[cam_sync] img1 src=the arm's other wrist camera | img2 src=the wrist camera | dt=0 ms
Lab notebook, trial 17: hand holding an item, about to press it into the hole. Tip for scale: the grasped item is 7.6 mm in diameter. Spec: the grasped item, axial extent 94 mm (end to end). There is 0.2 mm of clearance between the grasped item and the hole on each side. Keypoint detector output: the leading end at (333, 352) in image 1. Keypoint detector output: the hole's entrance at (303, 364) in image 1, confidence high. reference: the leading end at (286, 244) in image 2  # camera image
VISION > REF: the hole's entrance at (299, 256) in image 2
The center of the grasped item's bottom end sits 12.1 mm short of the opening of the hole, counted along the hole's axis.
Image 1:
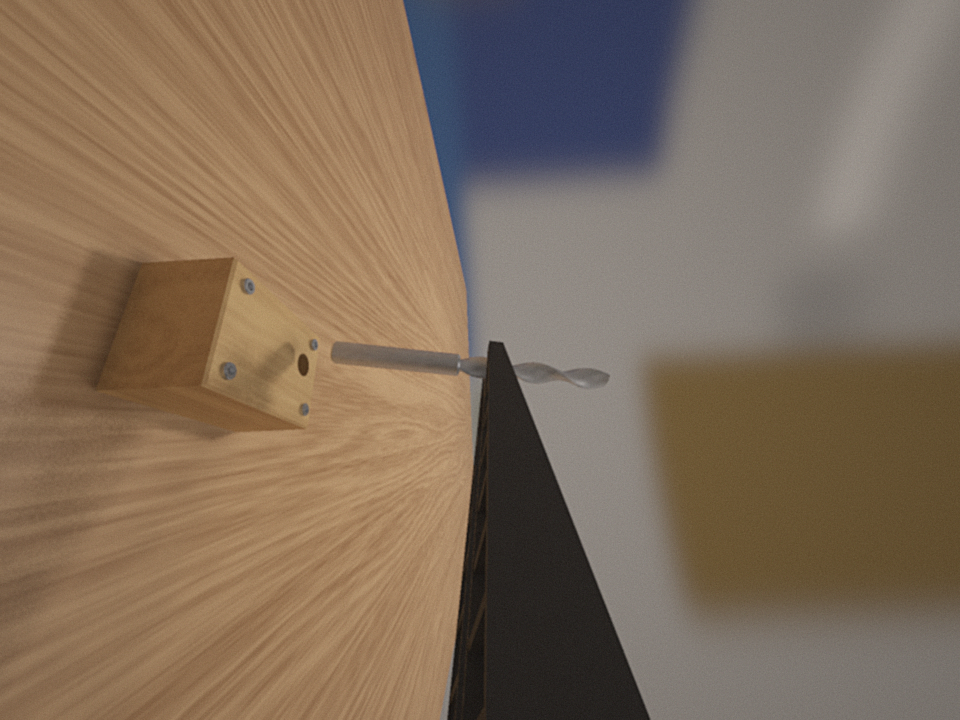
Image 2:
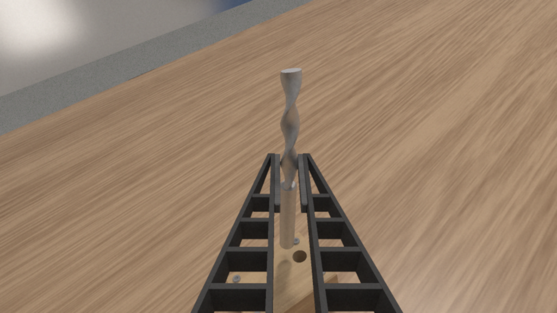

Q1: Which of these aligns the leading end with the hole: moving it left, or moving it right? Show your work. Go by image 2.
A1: Leading end at (286, 244), hole at (299, 256)
Gap along the axis ≈ 12.1 mm
Pushed straight in, it lands at (290, 257)
Its miss has a component of 8.9 px left
Scale that way ≈ 1.83 px/mm
Offset = 8.9 / 1.83 = 4.9 mm
Answer: right
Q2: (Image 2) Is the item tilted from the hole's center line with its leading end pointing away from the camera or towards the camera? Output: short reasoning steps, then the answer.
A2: Leading end at (286, 244)
50 mm back along its center line: (288, 170)
If it were straight, that would be at (266, 172)
The difference has a component of 2.9 px towards the camera
At about 1.47 px/mm, that's 2.9 / 1.47 = 2.0 mm
Its back end leans asin(2.0 / 50) = 2° that way, so its leading end points away from the camera
Answer: away
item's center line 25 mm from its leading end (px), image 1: (408, 359)
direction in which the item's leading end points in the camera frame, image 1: [-0.99, -0.11, -0.08]
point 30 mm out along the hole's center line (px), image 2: (290, 219)
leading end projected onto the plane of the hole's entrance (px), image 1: (298, 353)
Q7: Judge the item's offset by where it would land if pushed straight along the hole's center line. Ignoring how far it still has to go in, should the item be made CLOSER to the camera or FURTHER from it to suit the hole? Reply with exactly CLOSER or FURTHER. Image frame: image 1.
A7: FURTHER
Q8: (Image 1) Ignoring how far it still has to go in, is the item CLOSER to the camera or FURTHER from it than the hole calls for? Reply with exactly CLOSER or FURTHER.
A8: CLOSER
